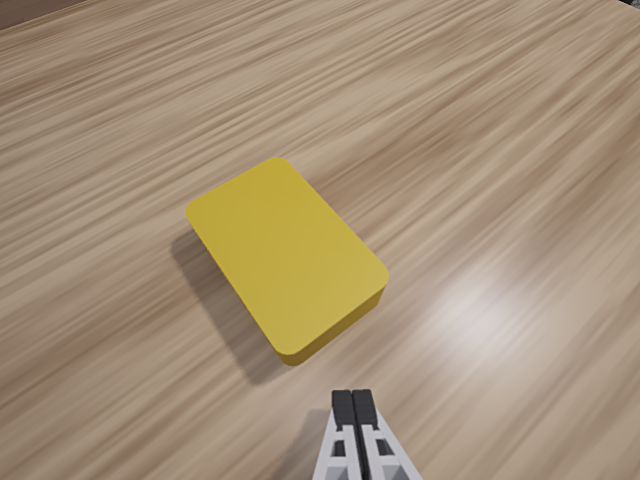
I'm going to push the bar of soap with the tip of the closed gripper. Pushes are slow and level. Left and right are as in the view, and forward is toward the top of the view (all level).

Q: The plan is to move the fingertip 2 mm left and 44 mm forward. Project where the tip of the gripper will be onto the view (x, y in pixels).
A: (341, 282)

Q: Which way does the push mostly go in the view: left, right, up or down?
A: up

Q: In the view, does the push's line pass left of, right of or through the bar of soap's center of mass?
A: Right of it

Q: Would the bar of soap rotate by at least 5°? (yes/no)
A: yes
